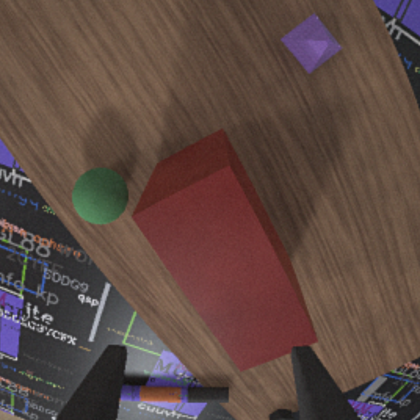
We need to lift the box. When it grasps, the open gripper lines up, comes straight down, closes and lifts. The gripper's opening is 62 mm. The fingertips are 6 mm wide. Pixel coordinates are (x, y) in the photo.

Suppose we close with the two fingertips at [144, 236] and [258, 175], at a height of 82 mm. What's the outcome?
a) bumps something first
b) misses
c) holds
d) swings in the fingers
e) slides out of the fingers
c
